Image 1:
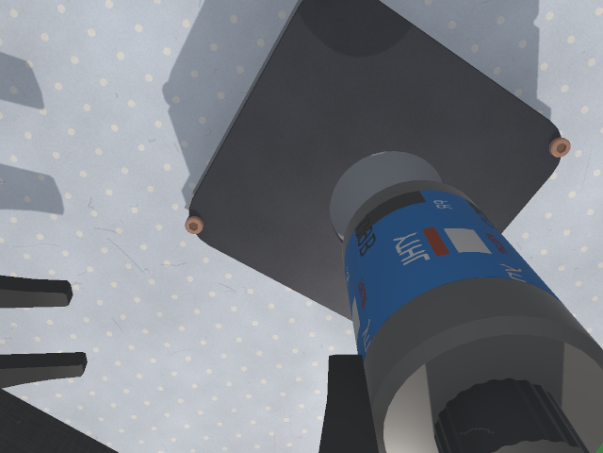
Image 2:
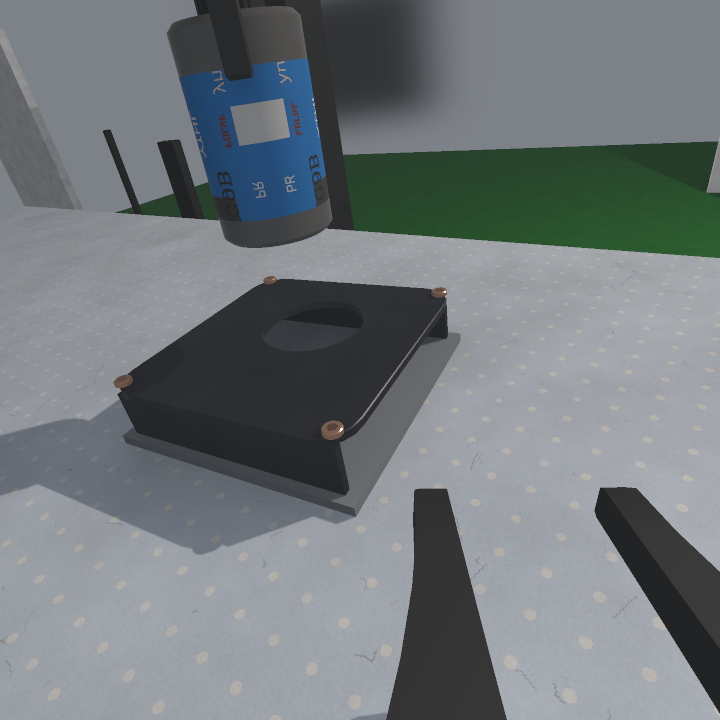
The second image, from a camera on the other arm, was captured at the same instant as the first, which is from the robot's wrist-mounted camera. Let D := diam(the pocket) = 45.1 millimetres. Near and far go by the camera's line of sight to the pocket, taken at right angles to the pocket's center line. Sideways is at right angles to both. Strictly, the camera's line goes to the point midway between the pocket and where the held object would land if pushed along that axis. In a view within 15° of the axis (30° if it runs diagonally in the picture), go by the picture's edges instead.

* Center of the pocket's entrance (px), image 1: (388, 208)
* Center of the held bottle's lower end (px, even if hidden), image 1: (412, 245)
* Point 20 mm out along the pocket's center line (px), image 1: (398, 230)
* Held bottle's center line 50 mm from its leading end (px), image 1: (464, 356)
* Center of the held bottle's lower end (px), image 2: (279, 230)
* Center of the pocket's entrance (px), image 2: (313, 324)
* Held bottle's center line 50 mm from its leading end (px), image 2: (247, 83)
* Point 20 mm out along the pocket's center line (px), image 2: (304, 281)
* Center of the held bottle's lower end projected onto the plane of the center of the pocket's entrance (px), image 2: (301, 326)
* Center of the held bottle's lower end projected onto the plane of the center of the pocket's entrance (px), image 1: (388, 196)
